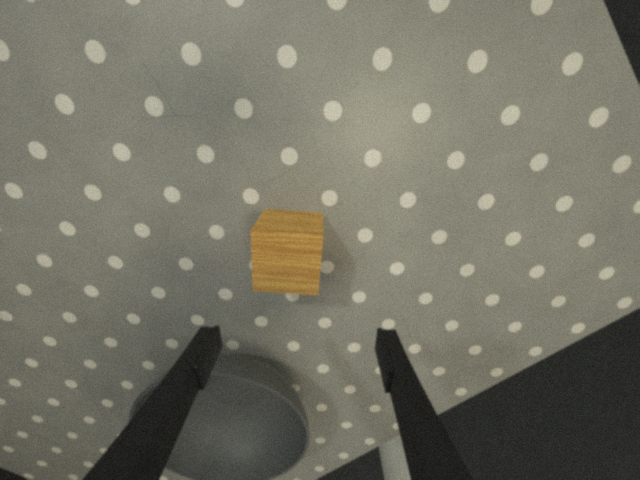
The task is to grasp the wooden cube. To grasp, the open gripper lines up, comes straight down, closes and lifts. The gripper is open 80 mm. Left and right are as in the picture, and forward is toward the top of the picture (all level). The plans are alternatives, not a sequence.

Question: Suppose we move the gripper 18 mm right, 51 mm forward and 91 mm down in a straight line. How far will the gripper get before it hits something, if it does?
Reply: About 69 mm

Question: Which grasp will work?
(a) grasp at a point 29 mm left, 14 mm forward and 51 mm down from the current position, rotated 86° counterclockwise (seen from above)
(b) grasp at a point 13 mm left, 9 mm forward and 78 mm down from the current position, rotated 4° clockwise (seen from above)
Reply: (b)

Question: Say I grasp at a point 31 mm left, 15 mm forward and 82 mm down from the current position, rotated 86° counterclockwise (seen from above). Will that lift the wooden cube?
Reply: Yes.

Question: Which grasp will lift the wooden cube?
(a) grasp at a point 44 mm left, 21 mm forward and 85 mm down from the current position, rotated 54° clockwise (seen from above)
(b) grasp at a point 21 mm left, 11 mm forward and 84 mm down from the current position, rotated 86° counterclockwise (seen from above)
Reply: (b)

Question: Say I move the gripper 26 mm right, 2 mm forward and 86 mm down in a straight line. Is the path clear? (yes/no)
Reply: no

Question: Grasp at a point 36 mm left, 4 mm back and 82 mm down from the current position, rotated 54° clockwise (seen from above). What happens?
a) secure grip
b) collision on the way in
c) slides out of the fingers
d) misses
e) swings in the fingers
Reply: c

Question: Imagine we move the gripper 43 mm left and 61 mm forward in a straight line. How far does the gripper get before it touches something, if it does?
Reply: All the way

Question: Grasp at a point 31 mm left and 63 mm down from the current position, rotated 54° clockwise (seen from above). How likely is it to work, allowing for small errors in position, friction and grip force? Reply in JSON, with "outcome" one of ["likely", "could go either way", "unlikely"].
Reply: {"outcome": "unlikely"}

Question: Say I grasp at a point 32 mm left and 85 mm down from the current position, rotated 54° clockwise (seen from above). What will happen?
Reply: It slips out as the fingers close.

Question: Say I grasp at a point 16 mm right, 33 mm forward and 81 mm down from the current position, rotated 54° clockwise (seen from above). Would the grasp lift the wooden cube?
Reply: No

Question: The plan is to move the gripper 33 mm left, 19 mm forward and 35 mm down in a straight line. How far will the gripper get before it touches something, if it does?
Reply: All the way

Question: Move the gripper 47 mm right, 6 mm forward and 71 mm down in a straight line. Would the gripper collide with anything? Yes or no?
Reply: Yes
